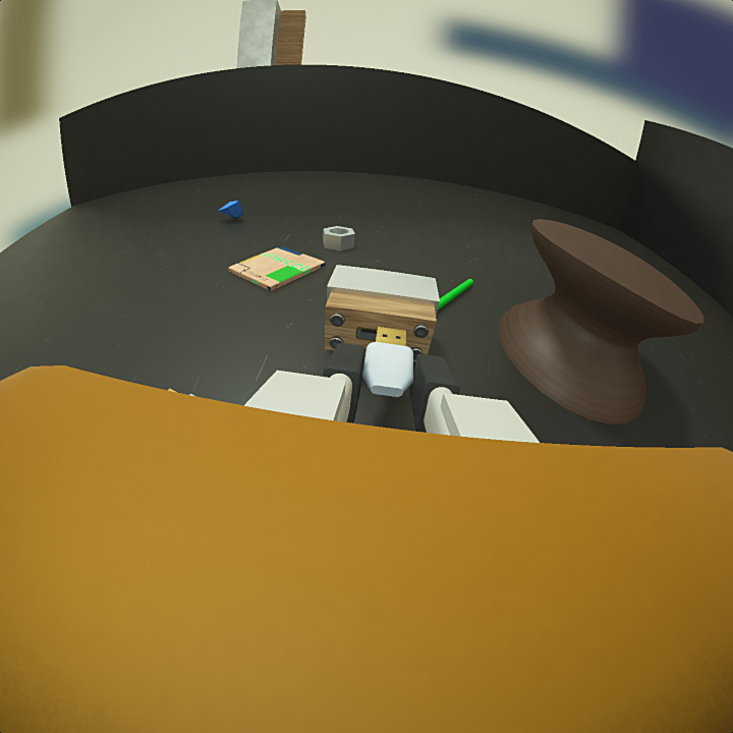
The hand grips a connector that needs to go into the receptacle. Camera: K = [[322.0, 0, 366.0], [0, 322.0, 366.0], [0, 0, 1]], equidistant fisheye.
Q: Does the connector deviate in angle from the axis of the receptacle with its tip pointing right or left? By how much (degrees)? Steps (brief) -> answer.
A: Tip at [391, 332]
30 mm back along its center line: [387, 383]
If it were straight, that would be at [387, 383]
The difference has a component of 0.3 px left
At about 2.95 px/mm, that's 0.3 / 2.95 = 0.1 mm
Its back end leans asin(0.1 / 30) = 0° that way
So: 0 degrees
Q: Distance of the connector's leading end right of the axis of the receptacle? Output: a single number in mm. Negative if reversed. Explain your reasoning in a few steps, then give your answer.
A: Tip at [391, 332], receptacle at [372, 334]
Gap along the axis ≈ 5.6 mm
Pushed straight in, it lands at [391, 325]
Its miss has a component of 18.7 px right
Scale that way ≈ 2.33 px/mm
Offset = 18.7 / 2.33 = 8.0 mm
So: 8.0
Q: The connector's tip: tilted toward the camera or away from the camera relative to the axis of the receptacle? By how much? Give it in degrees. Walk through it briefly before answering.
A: If it were straight, the connector would be seen about 35° from end-on
It's seen about 35° from end-on
Its back end leans 35 - 35 = 0°
So: 0 degrees
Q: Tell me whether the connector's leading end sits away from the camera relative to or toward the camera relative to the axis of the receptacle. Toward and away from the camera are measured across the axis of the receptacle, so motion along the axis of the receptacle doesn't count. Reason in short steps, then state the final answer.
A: Tip at [391, 332], receptacle at [372, 334]
Gap along the axis ≈ 5.6 mm
Pushed straight in, it lands at [391, 325]
Its miss has a component of 11.6 px toward the camera
Scale that way ≈ 1.91 px/mm
Offset = 11.6 / 1.91 = 6.1 mm
So: Toward
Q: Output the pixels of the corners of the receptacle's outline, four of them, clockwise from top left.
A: [358, 328], [386, 332], [385, 341], [357, 337]
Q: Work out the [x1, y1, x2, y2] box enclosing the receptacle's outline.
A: [357, 328, 386, 341]
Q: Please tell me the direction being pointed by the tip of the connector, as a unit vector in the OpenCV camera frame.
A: [0.10, -0.66, 0.75]
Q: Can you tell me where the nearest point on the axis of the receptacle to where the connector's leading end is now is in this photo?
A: [370, 342]
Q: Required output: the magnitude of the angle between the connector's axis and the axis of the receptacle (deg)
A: 0 degrees
